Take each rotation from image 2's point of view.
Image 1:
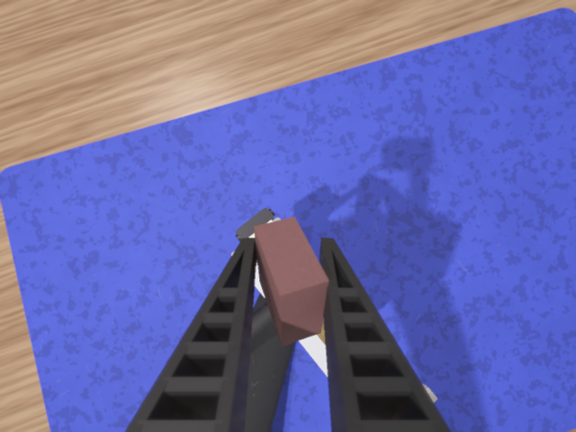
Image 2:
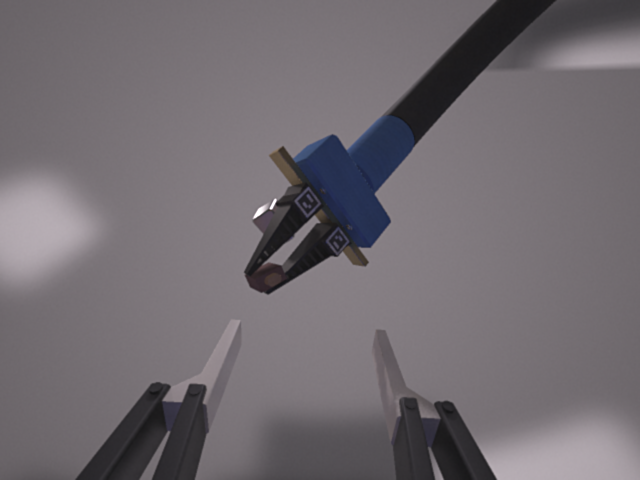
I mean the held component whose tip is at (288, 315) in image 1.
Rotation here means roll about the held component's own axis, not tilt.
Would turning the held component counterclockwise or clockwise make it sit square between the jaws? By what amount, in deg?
counterclockwise, 19°
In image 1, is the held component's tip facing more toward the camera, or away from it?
away
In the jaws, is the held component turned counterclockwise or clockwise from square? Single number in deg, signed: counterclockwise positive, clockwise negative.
-19
